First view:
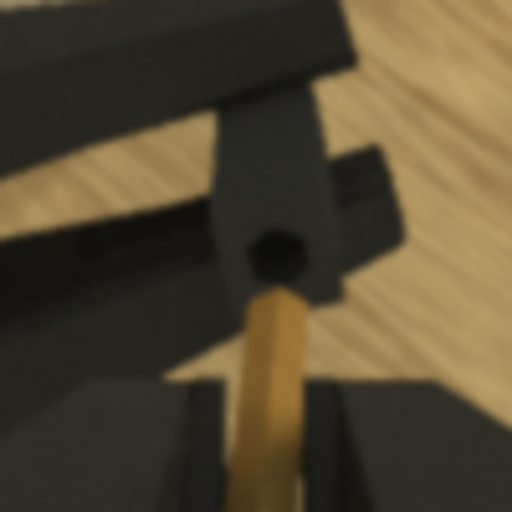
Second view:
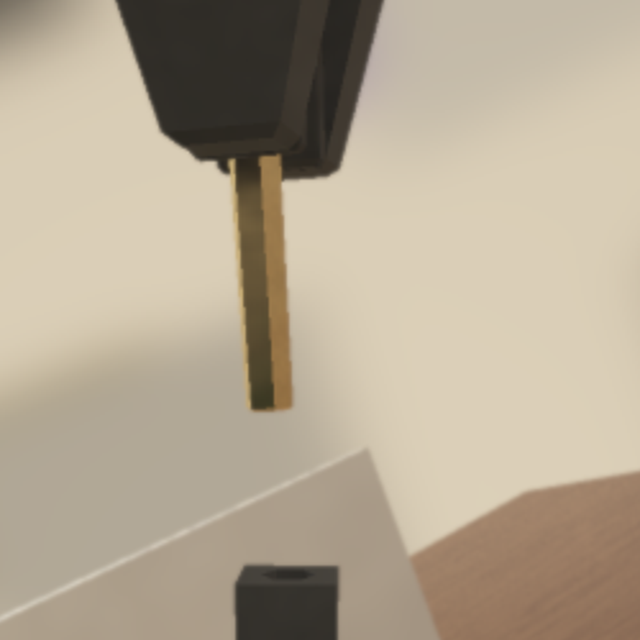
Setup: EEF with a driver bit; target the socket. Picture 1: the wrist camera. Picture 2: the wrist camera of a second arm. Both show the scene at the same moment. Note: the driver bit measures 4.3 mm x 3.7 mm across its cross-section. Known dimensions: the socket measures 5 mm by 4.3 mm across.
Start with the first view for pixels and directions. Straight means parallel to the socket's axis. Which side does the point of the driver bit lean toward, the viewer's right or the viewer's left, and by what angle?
The viewer's right, 2°

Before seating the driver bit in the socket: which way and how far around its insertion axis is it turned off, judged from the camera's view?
clockwise 14°

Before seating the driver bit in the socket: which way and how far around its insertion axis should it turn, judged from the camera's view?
counterclockwise 14°

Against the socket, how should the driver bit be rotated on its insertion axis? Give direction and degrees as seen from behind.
Anticlockwise 14°

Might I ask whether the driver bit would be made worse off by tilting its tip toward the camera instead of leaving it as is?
No

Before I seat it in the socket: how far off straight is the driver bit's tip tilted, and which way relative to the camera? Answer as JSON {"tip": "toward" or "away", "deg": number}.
{"tip": "away", "deg": 2}

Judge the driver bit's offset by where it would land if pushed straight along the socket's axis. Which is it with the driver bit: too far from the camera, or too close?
Too close to the camera, 1.4 mm.
